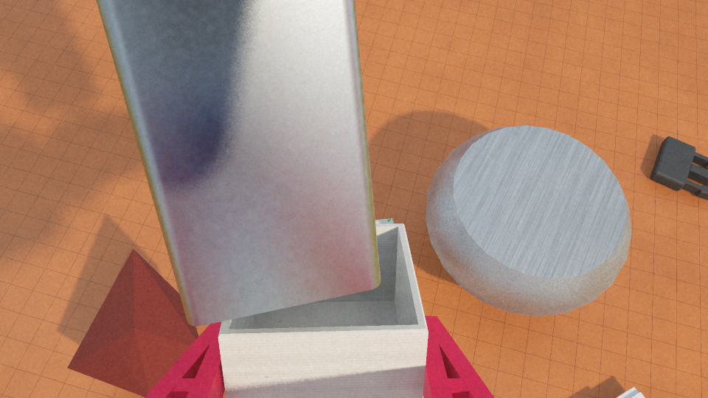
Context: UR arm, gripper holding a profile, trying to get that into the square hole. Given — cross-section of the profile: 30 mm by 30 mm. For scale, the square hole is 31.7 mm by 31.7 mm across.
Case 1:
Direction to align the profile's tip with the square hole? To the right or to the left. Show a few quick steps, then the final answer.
Tip at (277, 255), square hole at (324, 271)
Gap along the axis ≈ 8.7 mm
Pushed straight in, it lands at (280, 296)
Its miss has a component of 44.8 px to the left
Scale that way ≈ 5.44 px/mm
Offset = 44.8 / 5.44 = 8.2 mm
=> Right
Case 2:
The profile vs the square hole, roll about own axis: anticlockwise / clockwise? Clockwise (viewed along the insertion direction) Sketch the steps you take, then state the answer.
Across its tip, its midline runs from (189, 273) to (362, 238)
Matched to the square hole, that would run from (190, 264) to (364, 246)
So it's rolled about 10° anticlockwise
=> Anticlockwise
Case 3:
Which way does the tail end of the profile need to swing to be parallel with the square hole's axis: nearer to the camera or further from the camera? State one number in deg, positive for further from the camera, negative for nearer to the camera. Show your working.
If it were straight, the profile would be seen about 56° from end-on
It's seen about 58° from end-on
Its tail end leans 58 - 56 = 2° further from the camera, so its tip points nearer to the camera
=> -2
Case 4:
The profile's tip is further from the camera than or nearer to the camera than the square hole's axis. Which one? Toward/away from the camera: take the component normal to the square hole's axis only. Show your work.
Tip at (277, 255), square hole at (324, 271)
Gap along the axis ≈ 8.7 mm
Pushed straight in, it lands at (280, 296)
Its miss has a component of 22.5 px nearer to the camera
Scale that way ≈ 3.27 px/mm
Offset = 22.5 / 3.27 = 6.9 mm
=> Nearer
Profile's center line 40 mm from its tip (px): (233, 18)
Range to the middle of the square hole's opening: 11.5 cm
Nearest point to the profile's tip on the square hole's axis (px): (323, 232)
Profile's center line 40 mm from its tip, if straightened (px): (261, 18)
